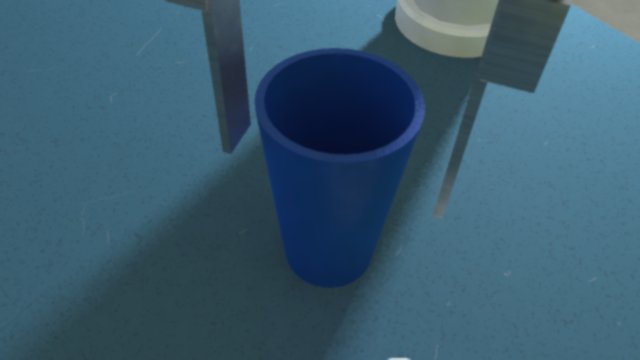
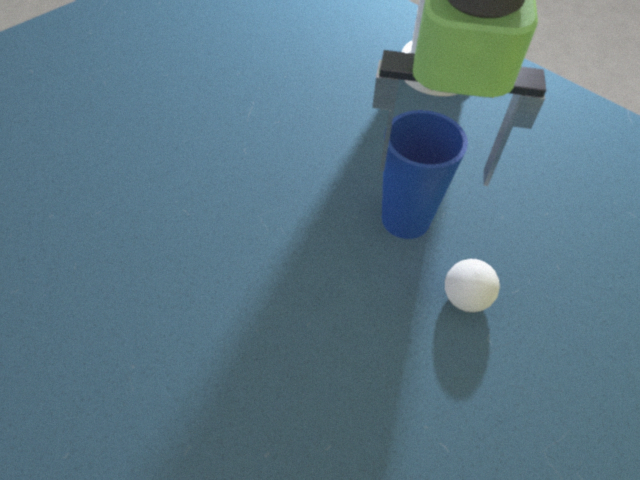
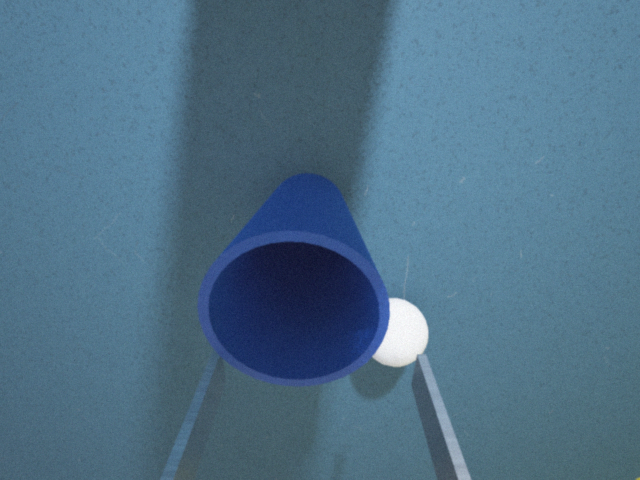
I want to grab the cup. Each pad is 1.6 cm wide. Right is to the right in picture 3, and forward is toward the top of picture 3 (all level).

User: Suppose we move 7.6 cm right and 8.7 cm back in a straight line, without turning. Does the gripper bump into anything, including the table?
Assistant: No
